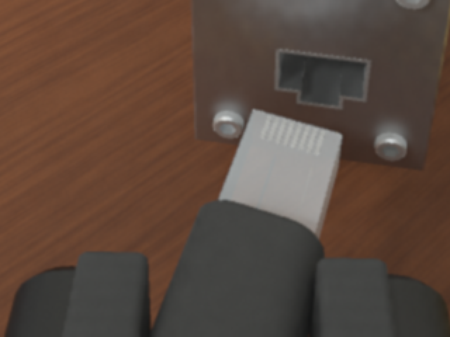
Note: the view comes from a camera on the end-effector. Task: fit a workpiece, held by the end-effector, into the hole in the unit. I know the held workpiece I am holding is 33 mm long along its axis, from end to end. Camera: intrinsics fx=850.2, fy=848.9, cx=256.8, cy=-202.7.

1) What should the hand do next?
Swing the workpiece's rear end 9.0° right and 2.1° closer to the camera, pivoting on its leading end. Move the workpiece 2.4 mm right and 1.4 mm farther from the camera. Then push it straight in.
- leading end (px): (296, 137)
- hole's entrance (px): (321, 75)
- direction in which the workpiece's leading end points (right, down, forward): [0.30, -0.49, 0.82]
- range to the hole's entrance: 12.7 cm
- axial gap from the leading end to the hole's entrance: 12.1 mm
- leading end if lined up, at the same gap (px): (313, 147)
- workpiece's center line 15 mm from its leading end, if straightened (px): (281, 246)
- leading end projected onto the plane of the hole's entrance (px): (305, 65)
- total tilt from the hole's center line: 9.3°
